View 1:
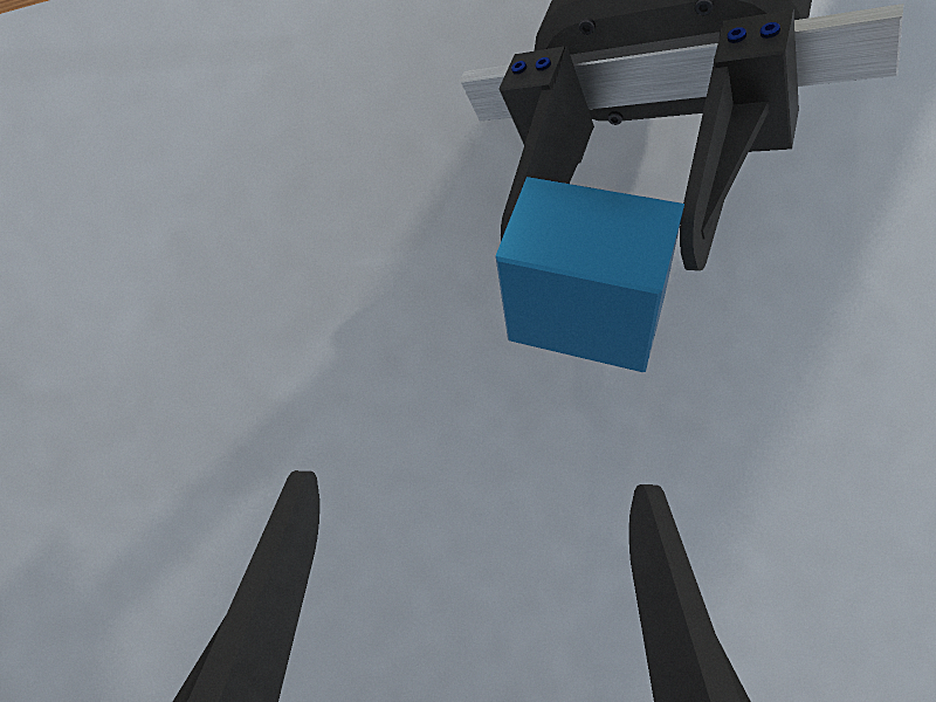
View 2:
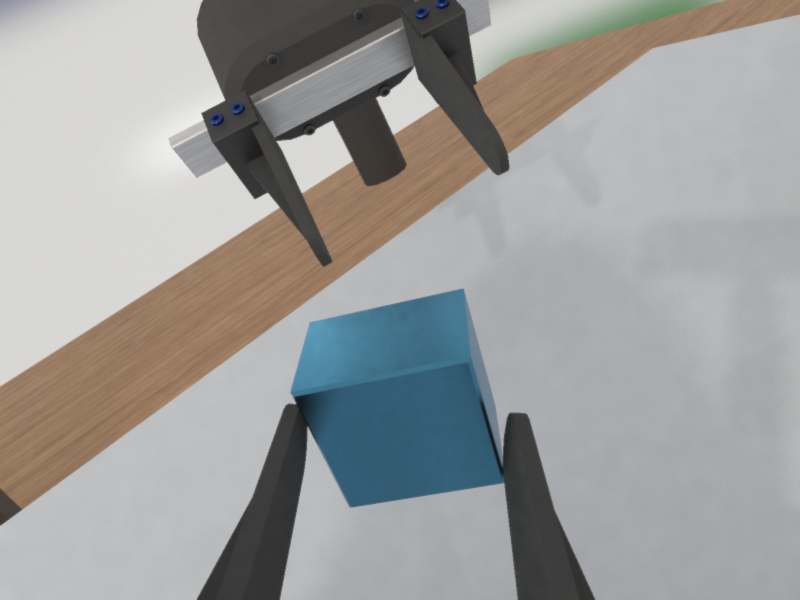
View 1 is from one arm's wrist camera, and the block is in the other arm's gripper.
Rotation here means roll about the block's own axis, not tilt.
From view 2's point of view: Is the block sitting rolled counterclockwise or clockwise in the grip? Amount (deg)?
17.3° counterclockwise
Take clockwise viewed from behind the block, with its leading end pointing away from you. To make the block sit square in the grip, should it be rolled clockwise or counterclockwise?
Clockwise
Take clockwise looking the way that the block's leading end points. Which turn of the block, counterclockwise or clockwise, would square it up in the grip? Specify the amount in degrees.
17.3° clockwise
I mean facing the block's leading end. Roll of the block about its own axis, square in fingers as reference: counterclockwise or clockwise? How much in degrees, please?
17.3° clockwise
